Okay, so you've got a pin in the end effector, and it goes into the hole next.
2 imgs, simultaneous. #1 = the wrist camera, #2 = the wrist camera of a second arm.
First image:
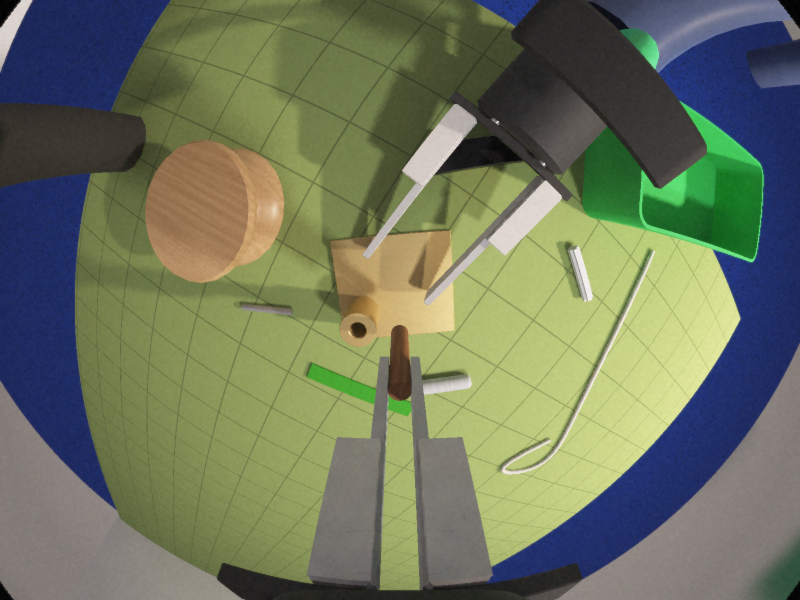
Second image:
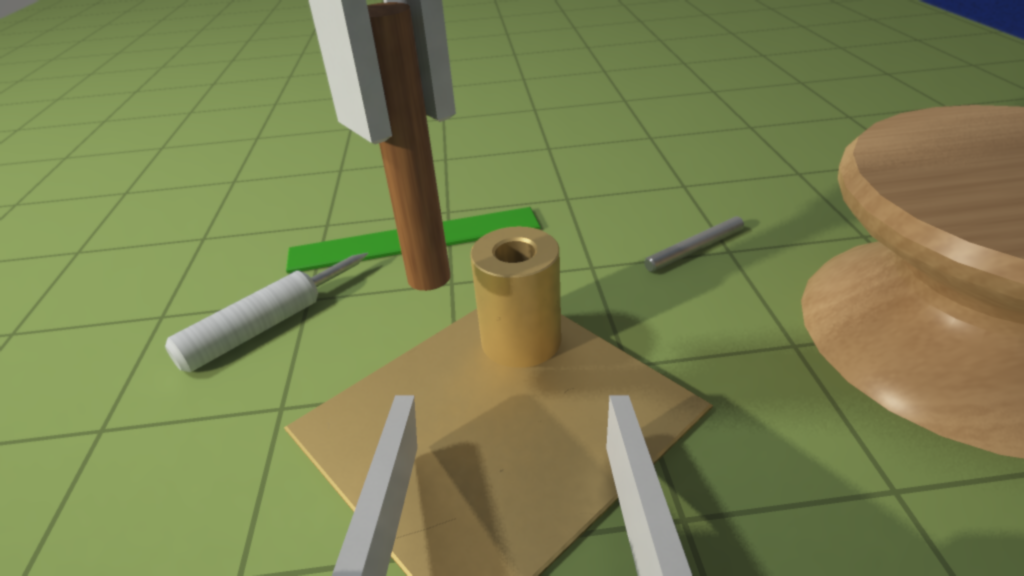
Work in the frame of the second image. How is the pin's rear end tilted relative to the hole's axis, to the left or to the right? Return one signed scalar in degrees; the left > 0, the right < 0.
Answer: 0
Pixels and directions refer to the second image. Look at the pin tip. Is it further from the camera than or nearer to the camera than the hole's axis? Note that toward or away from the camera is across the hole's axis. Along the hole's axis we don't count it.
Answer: nearer
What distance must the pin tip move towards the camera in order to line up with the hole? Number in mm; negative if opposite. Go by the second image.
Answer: -15.7
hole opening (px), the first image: [357, 330]
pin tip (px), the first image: [399, 332]
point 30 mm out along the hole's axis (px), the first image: [351, 351]
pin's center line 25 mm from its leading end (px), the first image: [399, 350]
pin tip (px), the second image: [429, 277]
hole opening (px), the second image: [514, 249]
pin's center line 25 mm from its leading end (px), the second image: [413, 193]
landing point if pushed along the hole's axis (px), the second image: [431, 292]
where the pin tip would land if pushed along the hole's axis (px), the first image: [399, 329]
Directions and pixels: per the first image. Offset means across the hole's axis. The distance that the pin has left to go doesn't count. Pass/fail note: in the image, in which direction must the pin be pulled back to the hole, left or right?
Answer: Left
